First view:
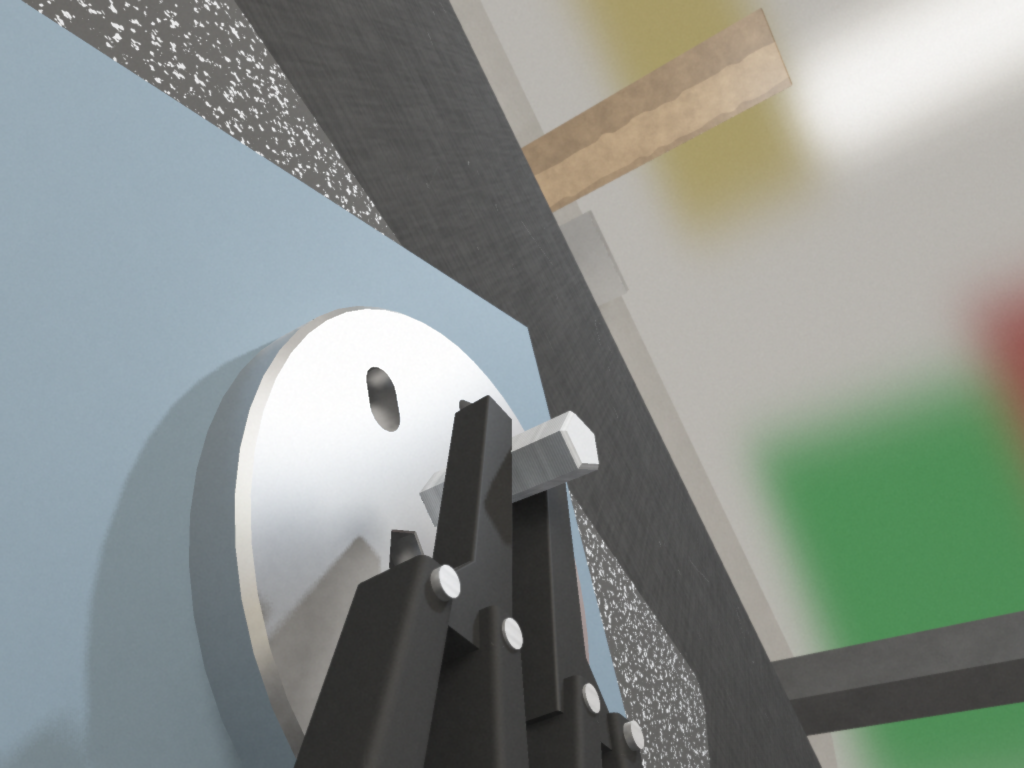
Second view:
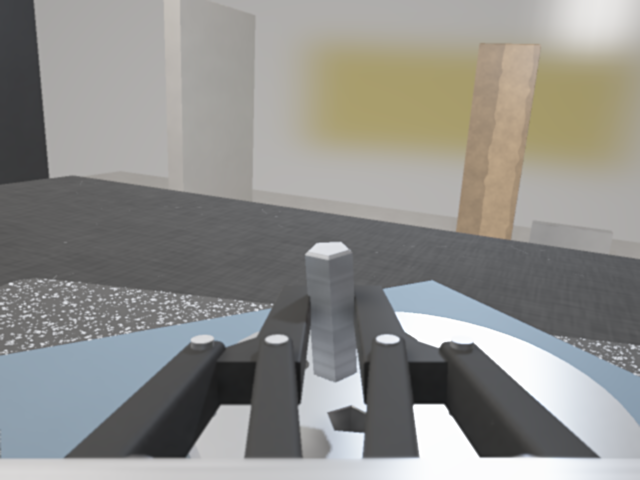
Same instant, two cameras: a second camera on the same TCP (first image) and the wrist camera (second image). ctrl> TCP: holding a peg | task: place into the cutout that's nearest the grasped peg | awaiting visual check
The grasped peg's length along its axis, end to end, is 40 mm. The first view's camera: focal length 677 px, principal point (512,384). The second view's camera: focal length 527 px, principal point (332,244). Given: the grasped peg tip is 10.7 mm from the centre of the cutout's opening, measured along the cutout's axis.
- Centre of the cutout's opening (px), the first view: (408,557)
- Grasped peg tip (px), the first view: (438,503)
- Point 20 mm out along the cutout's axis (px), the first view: (479,533)
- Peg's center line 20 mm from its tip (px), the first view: (505,474)
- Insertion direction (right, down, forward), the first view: [-0.85, 0.36, 0.39]
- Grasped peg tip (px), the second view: (335,372)
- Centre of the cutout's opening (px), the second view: (350,419)
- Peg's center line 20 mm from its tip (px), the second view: (332,313)
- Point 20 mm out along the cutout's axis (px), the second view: (355,358)
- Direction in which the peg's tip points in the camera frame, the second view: [0.05, 0.94, 0.33]
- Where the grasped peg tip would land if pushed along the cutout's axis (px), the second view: (333,402)
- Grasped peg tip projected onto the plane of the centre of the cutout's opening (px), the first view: (401,516)
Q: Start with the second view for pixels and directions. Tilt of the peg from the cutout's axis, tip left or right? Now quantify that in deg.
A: 6.0° right
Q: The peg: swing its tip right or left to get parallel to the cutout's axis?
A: Left
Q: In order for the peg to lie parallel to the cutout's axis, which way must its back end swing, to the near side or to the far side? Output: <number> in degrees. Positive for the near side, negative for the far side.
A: -3.7
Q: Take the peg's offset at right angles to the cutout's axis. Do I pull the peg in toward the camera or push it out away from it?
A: Pull it in toward the camera, 8 mm.
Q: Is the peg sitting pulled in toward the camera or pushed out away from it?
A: Pushed out away from the camera, 8 mm.
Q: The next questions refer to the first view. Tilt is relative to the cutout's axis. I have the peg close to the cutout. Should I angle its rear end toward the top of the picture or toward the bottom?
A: Bottom
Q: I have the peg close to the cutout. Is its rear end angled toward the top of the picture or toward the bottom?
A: Top
